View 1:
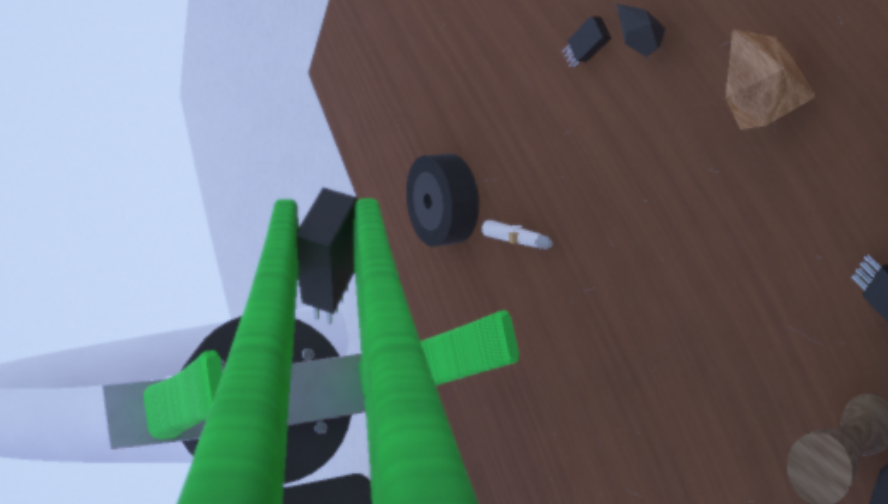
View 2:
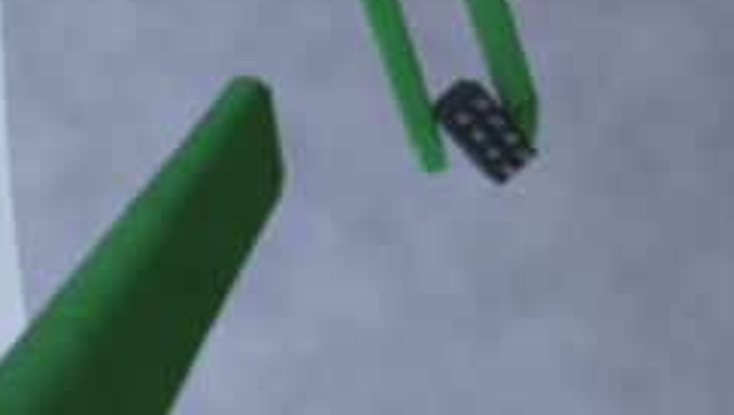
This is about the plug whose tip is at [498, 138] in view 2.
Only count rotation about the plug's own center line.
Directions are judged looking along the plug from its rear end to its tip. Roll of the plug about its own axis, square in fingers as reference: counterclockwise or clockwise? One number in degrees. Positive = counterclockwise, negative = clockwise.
-24
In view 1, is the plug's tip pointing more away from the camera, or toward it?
Away
